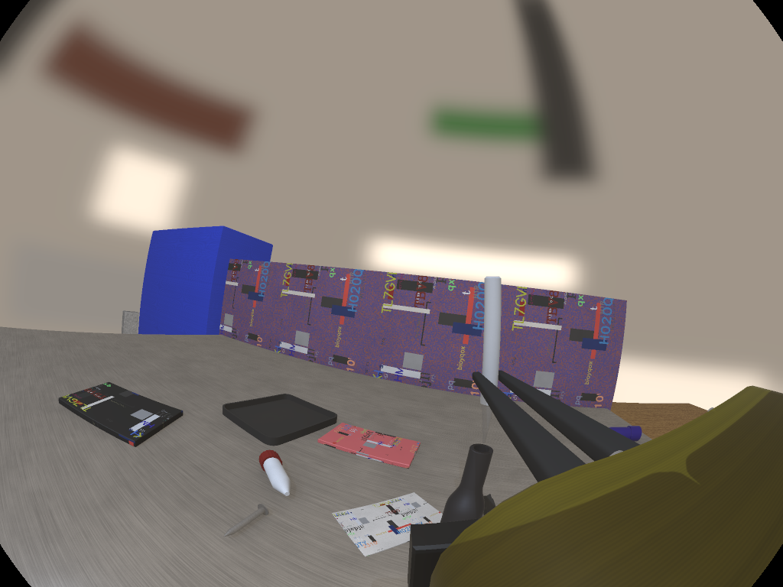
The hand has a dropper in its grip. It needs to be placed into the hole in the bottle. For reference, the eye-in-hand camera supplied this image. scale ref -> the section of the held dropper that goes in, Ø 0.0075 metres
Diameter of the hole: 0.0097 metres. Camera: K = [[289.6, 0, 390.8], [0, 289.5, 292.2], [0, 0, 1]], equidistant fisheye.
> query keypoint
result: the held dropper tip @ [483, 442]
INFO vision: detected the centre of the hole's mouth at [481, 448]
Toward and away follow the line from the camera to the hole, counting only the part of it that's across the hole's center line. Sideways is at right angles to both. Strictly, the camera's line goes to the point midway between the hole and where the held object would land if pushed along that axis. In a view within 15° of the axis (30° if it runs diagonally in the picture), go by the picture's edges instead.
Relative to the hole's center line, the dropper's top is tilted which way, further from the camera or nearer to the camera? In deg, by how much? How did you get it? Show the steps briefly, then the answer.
If it were straight, the dropper would be seen about 67° from end-on
It's seen about 61° from end-on
Its top leans 67 - 61 = 6° nearer to the camera, so its bottom points further from the camera
Answer: 6 deg nearer

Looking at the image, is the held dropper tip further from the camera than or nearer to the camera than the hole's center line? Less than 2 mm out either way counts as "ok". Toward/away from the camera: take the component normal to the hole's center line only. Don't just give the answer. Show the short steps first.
Bottom at [483, 442], hole at [481, 448]
Gap along the axis ≈ 4.0 mm
Pushed straight in, it lands at [482, 448]
Its miss has a component of 0.4 px nearer to the camera
Scale that way ≈ 0.68 px/mm
Offset = 0.4 / 0.68 = 0.6 mm
Answer: ok

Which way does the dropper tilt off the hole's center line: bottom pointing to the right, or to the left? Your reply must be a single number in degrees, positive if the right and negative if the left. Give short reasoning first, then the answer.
Bottom at [483, 442]
50 mm back along its center line: [491, 360]
If it were straight, that would be at [500, 359]
The difference has a component of 9.4 px to the left
At about 1.8 px/mm, that's 9.4 / 1.8 = 5.2 mm
Its top leans asin(5.2 / 50) = 6° that way, so its bottom points to the right
Answer: 6

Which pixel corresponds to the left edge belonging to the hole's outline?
[473, 446]

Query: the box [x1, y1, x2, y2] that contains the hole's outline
[473, 445, 489, 452]

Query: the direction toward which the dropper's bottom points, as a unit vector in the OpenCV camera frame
[0.00, 1.00, 0.00]

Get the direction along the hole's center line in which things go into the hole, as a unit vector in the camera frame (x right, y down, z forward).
[-0.14, 0.99, -0.06]
